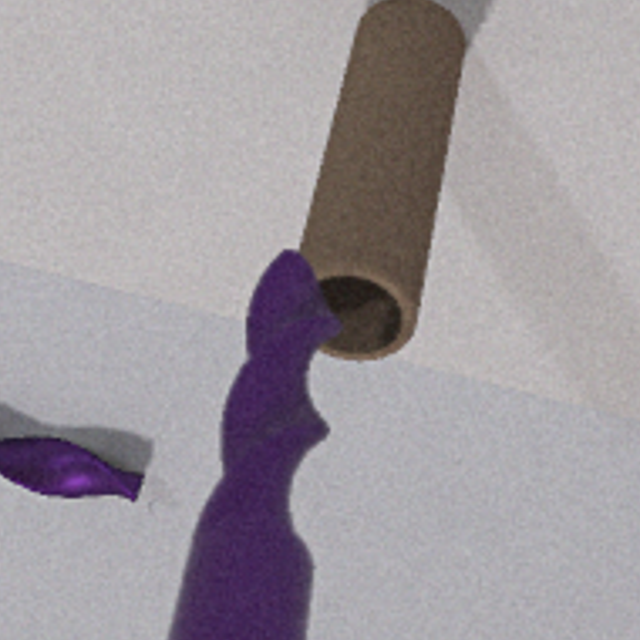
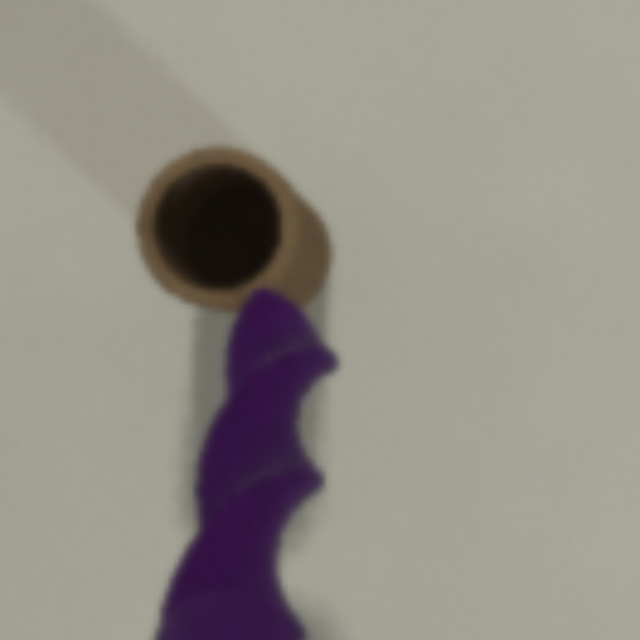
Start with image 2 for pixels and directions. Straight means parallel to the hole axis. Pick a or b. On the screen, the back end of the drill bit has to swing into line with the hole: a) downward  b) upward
b
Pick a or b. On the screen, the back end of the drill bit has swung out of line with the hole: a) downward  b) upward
a
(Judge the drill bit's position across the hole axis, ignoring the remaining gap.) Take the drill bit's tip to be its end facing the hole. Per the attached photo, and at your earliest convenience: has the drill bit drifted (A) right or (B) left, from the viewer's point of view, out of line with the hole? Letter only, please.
A
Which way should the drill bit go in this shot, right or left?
It should go left.
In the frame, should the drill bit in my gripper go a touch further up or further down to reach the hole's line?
up
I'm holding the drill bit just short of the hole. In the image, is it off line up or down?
down
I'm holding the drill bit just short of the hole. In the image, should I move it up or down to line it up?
up
